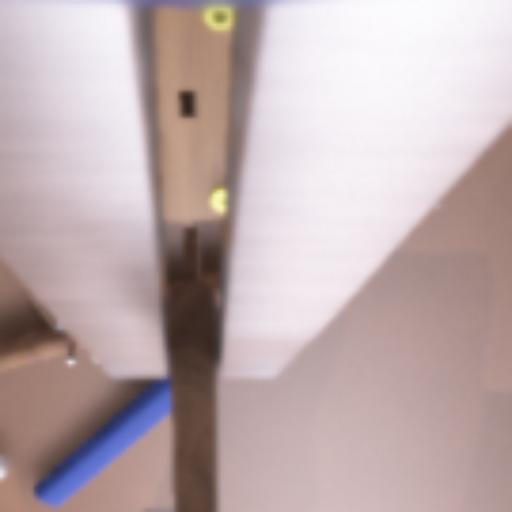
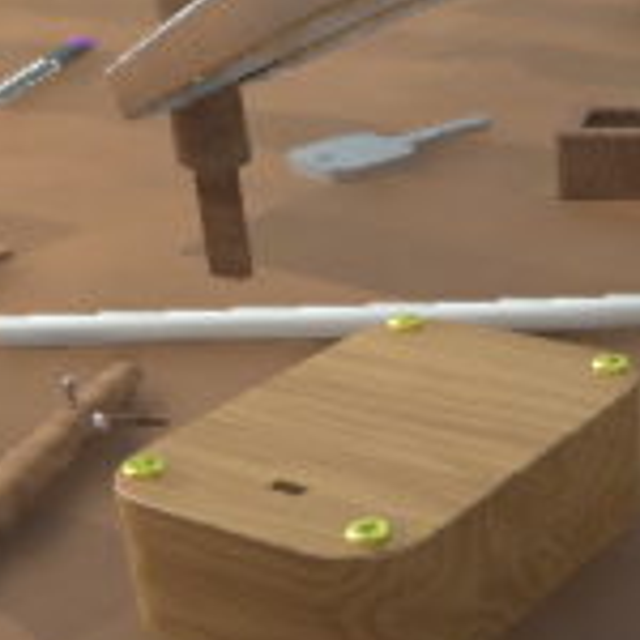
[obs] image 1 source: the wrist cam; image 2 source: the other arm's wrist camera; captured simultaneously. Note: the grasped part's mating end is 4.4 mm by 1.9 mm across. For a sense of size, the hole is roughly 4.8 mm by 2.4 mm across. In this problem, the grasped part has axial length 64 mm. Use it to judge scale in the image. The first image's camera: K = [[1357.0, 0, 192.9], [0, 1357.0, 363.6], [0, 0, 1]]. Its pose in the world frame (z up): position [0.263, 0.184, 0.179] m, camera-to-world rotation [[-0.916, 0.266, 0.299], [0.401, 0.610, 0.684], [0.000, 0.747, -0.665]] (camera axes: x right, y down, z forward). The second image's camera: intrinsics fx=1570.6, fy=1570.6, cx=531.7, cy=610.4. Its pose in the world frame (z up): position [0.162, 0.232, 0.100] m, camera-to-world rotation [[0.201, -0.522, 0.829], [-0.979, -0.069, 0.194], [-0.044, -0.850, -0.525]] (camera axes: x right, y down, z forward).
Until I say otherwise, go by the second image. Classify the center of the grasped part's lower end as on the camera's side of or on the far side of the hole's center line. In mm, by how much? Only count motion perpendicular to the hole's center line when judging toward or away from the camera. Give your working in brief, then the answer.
The second image: tip at (232, 275), hole at (288, 487)
The first image: tip at (192, 238), hole at (187, 104)
Let g be the gap along the axis, d the offset away from the second image's camera, and s the offset to the right in the second image
s ≈ -2.7 mm
In the second image it looks 23.1 mm out along the axis: 0.9 g + 0.44 d = 23.1
In the first image it looks 0.7 mm across the axis (right is positive): -0.68 d - 0.73 s = 0.7
Solving: g = 24.8 mm, d = 1.9 mm
Answer: 1.9 mm to the far side
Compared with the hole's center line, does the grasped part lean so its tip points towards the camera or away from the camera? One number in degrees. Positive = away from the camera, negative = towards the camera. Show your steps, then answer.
Tip at (232, 275)
10 mm back along its center line: (217, 183)
If it were straight, that would be at (218, 182)
The difference has a component of 0.3 px towards the camera
At about 2.71 px/mm, that's 0.3 / 2.71 = 0.1 mm
Its back end leans asin(0.1 / 10) = 1° that way, so its tip points away from the camera
Answer: 1
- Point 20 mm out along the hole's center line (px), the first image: (187, 195)
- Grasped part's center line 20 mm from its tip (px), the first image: (193, 347)
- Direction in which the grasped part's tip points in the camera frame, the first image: [-0.01, -0.74, 0.67]
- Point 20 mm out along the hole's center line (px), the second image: (265, 322)
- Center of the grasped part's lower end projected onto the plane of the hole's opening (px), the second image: (263, 483)
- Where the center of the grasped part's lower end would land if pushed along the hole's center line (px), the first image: (192, 122)
